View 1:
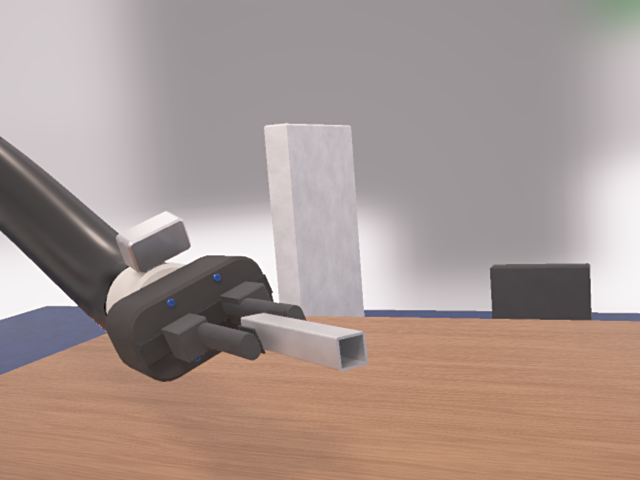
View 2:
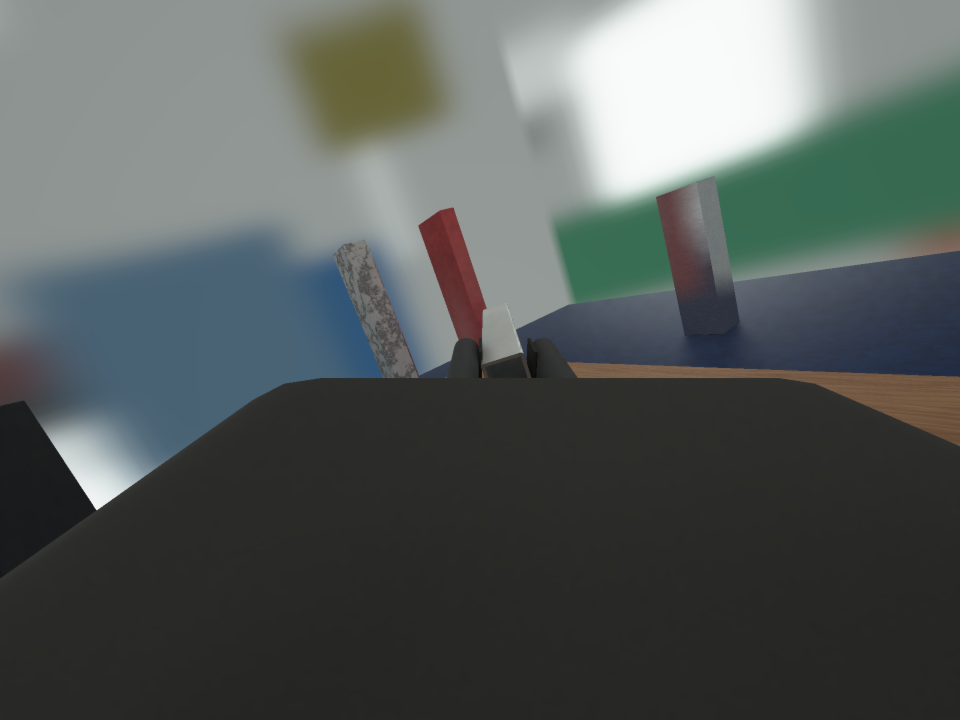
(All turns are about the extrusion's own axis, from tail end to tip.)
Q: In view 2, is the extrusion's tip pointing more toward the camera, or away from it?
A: Away

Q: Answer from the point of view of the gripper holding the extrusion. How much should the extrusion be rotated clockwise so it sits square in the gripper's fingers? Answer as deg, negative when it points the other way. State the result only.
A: +18.6
